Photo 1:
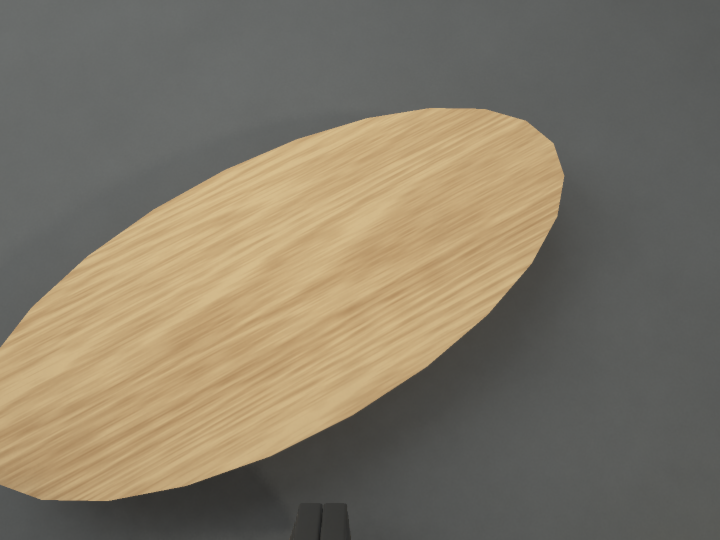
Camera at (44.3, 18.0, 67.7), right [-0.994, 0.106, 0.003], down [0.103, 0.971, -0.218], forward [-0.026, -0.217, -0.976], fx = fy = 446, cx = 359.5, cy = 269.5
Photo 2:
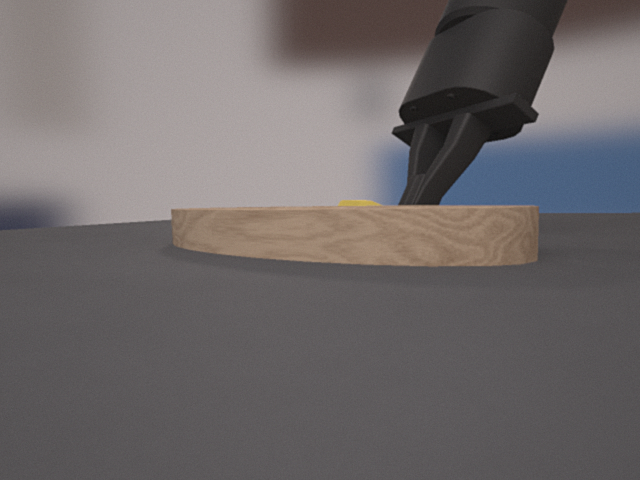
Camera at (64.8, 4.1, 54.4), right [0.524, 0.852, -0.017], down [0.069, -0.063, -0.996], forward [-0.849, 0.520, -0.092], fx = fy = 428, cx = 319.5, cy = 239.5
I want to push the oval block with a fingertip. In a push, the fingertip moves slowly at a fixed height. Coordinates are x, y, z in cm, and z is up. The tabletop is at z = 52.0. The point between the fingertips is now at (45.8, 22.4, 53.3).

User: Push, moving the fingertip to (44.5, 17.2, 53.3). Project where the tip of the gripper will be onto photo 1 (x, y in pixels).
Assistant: (350, 345)

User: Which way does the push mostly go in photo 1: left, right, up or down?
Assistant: up

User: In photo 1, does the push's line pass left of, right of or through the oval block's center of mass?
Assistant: Right of it

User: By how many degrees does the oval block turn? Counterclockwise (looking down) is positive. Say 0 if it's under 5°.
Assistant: 13

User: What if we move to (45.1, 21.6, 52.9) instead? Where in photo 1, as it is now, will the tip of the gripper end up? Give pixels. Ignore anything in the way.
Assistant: (344, 491)

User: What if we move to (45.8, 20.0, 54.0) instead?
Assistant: (314, 444)
